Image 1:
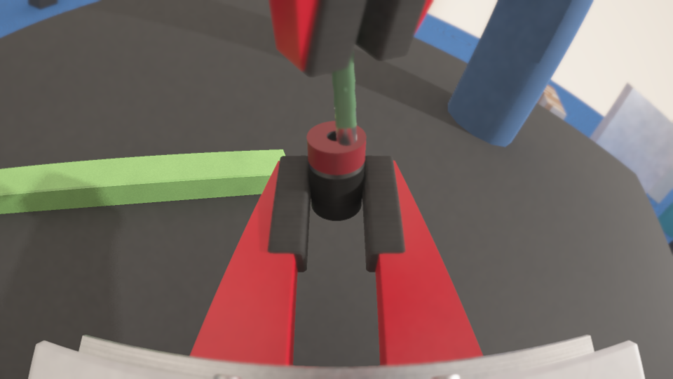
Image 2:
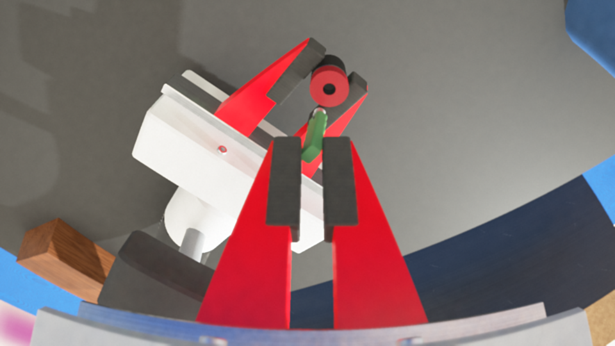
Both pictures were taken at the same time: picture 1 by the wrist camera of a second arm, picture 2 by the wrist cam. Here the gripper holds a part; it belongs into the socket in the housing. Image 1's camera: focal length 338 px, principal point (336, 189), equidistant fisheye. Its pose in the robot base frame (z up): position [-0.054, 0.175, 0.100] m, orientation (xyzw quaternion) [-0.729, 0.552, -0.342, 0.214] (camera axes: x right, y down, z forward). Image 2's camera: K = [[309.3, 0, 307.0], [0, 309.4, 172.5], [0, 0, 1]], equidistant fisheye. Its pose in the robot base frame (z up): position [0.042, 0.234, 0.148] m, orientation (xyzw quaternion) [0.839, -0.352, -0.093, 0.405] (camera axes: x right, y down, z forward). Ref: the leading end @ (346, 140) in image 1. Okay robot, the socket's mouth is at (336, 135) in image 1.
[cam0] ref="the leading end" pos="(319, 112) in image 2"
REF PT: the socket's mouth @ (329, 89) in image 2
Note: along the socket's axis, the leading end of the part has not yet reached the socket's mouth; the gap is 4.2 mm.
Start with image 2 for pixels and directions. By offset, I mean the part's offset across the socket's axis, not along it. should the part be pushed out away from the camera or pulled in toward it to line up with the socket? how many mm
pulled in toward the camera, 7.8 mm
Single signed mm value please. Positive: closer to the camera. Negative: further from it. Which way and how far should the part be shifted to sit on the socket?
7.8
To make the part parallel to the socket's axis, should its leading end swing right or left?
left
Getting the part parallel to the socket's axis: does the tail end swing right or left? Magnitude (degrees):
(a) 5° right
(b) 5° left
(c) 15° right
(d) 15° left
a
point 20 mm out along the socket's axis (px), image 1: (336, 58)
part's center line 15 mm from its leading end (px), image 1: (343, 78)
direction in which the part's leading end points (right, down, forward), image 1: [0.06, 0.71, 0.70]
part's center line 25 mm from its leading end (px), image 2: (311, 149)
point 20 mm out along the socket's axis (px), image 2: (329, 112)
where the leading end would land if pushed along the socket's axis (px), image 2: (319, 107)
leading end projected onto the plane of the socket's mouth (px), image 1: (346, 155)
